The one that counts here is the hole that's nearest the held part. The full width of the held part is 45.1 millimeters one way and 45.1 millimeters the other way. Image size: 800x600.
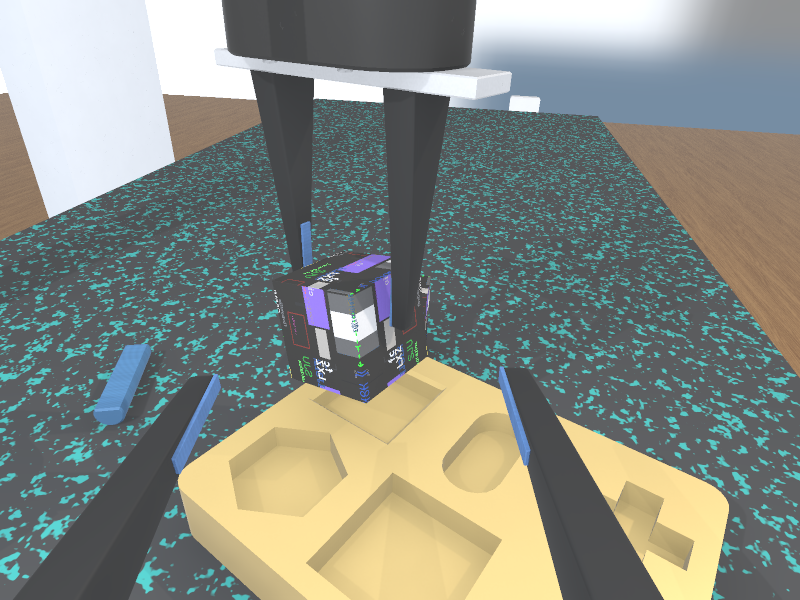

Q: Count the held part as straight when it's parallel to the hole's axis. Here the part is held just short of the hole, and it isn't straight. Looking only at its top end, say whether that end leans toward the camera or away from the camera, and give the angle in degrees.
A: Away from the camera, 9°
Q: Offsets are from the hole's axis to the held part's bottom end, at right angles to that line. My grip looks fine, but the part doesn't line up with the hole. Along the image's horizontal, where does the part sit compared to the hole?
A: To the left of it.
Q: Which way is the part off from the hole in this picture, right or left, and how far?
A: Left, 8.8 mm
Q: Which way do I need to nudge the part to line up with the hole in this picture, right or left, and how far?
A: Right, 8.8 mm
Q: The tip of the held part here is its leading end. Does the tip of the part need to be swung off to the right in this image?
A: No.
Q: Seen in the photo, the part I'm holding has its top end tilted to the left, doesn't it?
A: Yes
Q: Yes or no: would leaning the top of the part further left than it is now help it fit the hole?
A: no
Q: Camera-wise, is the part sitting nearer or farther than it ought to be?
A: nearer
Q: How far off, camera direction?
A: 10.0 mm too close to the camera.
